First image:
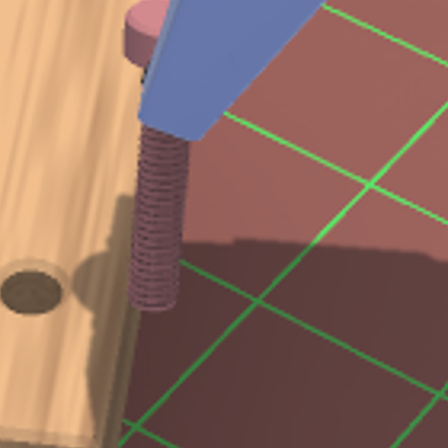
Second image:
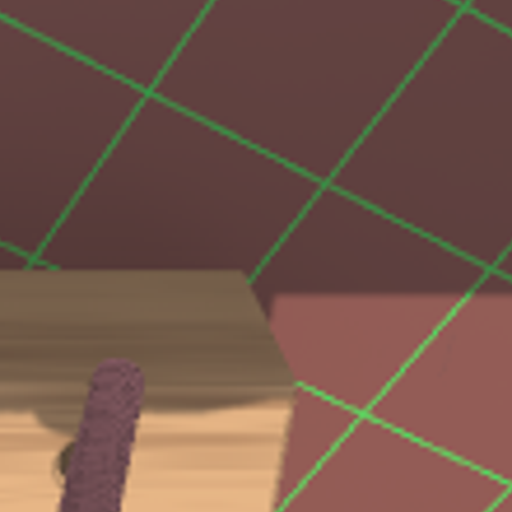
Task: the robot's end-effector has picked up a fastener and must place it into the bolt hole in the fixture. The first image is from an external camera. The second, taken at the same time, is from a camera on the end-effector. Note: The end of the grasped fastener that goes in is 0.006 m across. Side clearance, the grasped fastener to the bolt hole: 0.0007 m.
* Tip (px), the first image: (151, 300)
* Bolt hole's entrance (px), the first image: (31, 286)
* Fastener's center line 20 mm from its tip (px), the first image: (165, 145)
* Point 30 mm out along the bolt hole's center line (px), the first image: (37, 95)
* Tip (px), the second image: (119, 378)
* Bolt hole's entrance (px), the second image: (90, 466)
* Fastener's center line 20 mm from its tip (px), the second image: (93, 491)
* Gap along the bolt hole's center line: 1.8 mm
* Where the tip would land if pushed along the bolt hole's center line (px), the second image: (116, 368)
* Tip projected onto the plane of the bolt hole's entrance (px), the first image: (151, 311)

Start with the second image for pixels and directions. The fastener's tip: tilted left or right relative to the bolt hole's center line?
Right

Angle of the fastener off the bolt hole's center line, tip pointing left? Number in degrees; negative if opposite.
-16

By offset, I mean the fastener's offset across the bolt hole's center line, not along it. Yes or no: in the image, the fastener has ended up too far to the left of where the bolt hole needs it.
No

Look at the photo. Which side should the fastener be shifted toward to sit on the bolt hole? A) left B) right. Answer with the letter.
A

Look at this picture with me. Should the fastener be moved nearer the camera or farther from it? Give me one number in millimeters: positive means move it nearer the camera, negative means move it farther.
-13.2 mm

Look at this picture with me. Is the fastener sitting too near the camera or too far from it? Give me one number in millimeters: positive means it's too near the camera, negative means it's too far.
+13.2 mm
